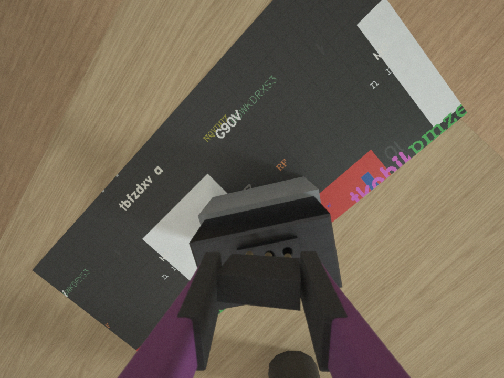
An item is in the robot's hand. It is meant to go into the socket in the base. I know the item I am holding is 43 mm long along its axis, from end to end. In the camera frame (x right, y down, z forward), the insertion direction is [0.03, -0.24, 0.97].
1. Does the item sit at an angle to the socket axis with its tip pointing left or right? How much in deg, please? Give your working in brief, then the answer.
Tip at [268, 255]
30 mm back along its center line: [261, 277]
If it were straight, that would be at [270, 288]
The difference has a component of 8.7 px left
At about 2.04 px/mm, that's 8.7 / 2.04 = 4.3 mm
Its tail end leans asin(4.3 / 30) = 8° that way, so its tip points right
Answer: 8° right
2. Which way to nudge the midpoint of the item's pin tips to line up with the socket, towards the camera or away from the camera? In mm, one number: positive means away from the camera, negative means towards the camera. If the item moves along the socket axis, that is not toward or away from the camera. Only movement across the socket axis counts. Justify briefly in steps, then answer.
Tip at [268, 255], socket at [269, 256]
Gap along the axis ≈ 6.6 mm
Pushed straight in, it lands at [268, 250]
Its miss has a component of 5.6 px towards the camera
Scale that way ≈ 1.37 px/mm
Offset = 5.6 / 1.37 = 4.1 mm
Answer: 4.1
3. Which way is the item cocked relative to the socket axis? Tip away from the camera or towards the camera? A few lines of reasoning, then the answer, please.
Tip at [268, 255]
30 mm back along its center line: [261, 277]
If it were straight, that would be at [270, 288]
The difference has a component of 9.7 px towards the camera
At about 1.77 px/mm, that's 9.7 / 1.77 = 5.5 mm
Its tail end leans asin(5.5 / 30) = 11° that way, so its tip points away from the camera
Answer: away
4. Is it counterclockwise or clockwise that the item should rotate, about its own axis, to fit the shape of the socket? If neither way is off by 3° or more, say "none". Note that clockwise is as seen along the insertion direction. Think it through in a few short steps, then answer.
Across its tip, its midline runs from [246, 254] to [291, 257]
Matched to the socket, that would run from [246, 259] to [290, 252]
So it's rolled about 12° clockwise
Answer: counterclockwise
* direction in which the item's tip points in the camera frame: [0.19, -0.06, 0.98]
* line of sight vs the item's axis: 21°
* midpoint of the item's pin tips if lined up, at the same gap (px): [270, 261]
